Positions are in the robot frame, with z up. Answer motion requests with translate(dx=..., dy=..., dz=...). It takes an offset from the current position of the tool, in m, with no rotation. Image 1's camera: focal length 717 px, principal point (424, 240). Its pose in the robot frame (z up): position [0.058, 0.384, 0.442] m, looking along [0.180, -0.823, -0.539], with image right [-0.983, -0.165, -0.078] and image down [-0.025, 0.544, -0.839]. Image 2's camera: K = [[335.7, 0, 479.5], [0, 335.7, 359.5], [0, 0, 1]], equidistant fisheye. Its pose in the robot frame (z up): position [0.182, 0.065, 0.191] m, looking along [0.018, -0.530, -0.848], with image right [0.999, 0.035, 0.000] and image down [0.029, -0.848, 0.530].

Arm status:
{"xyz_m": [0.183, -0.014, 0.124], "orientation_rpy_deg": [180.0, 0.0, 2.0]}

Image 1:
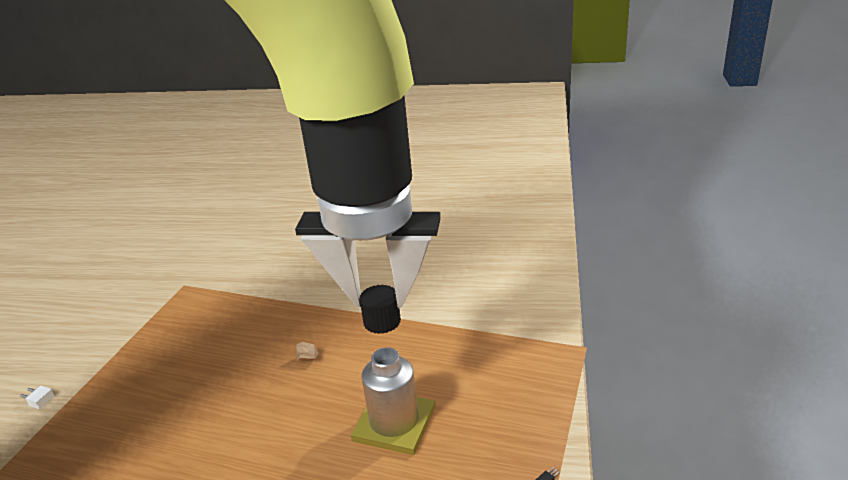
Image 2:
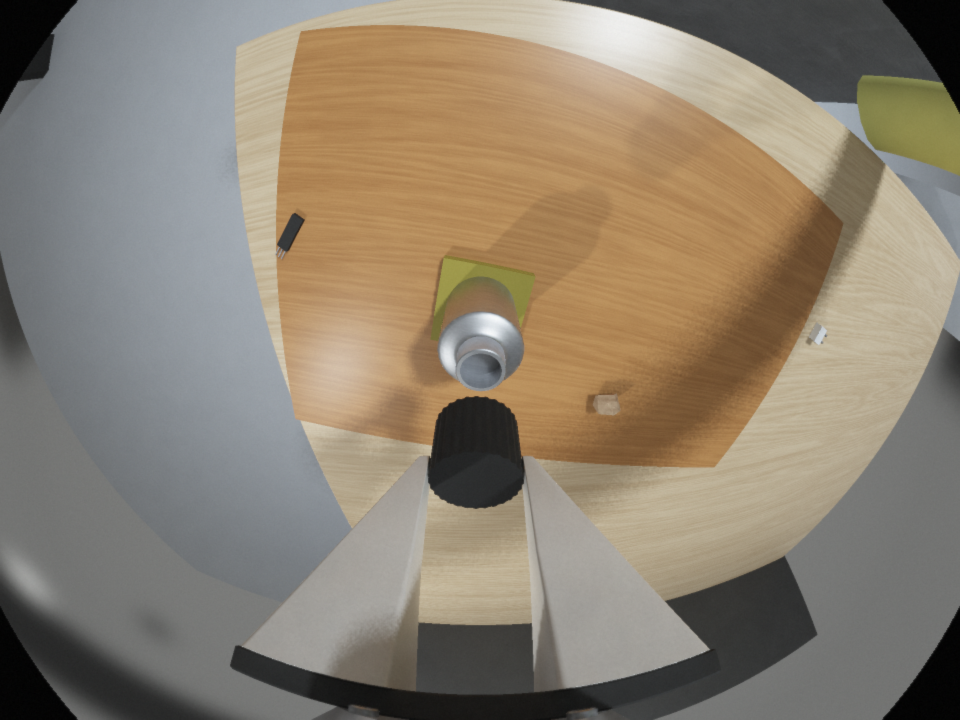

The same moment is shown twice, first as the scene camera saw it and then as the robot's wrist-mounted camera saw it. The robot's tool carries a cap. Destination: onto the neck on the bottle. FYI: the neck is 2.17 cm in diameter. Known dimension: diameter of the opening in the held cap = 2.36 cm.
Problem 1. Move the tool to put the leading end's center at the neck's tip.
translate(dx=0.002, dy=0.000, dz=-0.035)
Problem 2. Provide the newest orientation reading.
[180.0, 0.0, 2.0]
